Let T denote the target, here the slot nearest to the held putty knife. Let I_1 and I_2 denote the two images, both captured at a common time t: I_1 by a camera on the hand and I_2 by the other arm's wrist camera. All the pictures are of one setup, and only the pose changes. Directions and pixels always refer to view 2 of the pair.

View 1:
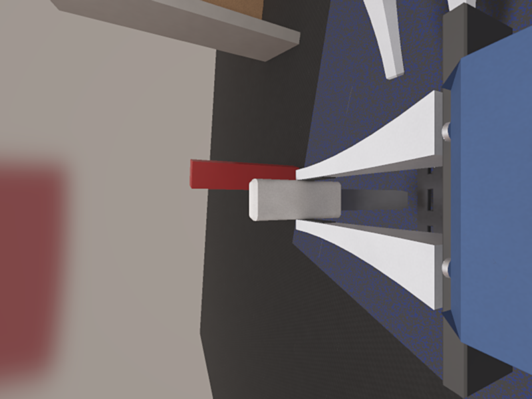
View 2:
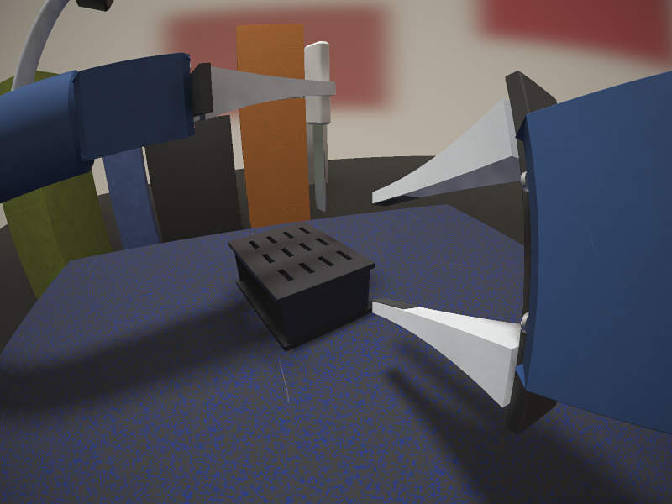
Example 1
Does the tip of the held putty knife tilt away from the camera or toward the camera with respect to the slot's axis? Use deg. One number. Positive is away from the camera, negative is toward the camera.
0.0
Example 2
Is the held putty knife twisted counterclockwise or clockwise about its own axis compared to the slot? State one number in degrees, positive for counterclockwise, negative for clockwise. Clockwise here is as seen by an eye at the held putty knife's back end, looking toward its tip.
0.0
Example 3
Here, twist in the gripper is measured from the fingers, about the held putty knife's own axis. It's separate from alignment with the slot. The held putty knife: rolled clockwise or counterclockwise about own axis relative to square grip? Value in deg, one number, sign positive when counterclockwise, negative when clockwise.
0.0
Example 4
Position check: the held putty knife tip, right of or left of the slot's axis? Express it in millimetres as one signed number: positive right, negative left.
0.0
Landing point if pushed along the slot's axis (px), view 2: [322, 241]
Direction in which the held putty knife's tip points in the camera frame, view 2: [0.02, 0.89, 0.45]

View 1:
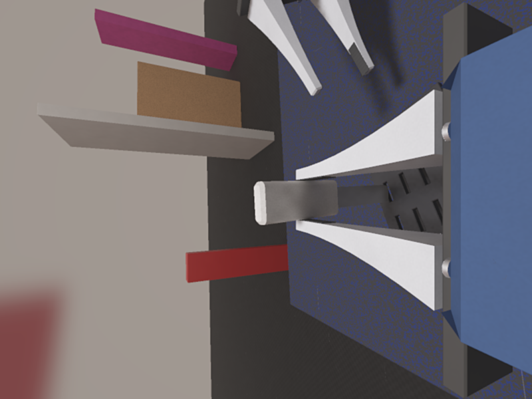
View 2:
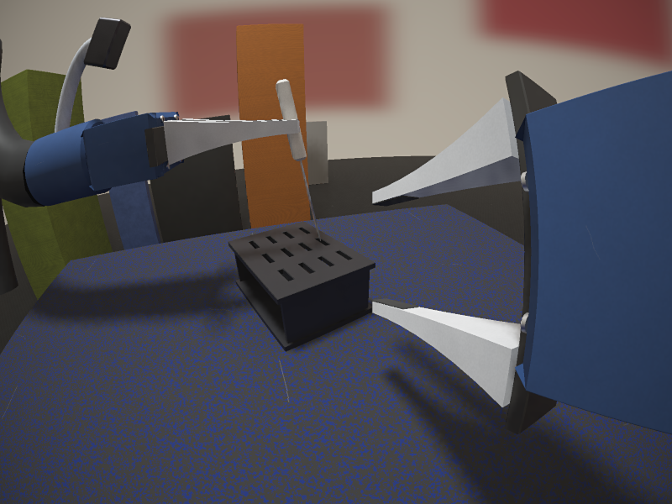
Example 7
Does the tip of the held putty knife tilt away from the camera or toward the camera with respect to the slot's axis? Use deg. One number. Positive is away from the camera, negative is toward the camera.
-1.9
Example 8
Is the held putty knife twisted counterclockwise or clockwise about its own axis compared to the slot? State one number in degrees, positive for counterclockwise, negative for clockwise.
-22.8
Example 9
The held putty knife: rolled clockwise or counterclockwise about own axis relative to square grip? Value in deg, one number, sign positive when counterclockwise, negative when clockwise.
0.3
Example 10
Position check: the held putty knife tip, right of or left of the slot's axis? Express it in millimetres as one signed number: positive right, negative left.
-2.2
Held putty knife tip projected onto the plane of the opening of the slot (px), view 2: [319, 240]
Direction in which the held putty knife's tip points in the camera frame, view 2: [0.20, 0.88, 0.42]
